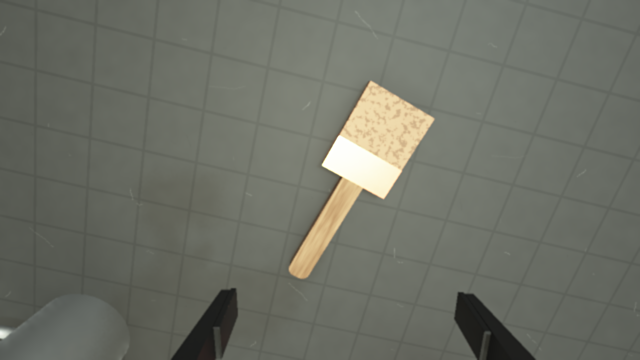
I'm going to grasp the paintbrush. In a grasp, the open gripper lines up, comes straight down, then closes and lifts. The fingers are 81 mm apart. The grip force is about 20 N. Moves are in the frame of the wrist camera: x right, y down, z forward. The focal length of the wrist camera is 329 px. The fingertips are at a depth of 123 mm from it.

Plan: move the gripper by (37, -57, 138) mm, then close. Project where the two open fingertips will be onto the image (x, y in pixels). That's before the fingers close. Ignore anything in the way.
(328, 165) and (430, 167)

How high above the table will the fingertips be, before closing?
5 mm

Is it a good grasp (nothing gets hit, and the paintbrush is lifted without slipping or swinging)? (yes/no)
no

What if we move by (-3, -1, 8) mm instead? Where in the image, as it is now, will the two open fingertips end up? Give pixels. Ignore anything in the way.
(234, 292) and (438, 295)

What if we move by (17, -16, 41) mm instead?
(291, 239) and (454, 242)

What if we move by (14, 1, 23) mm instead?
(282, 285) and (465, 288)

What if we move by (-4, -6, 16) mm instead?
(238, 273) and (431, 276)

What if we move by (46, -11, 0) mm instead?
(359, 270) and (577, 274)

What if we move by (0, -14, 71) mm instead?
(267, 232) and (405, 234)

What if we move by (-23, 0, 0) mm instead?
(174, 301) and (392, 304)
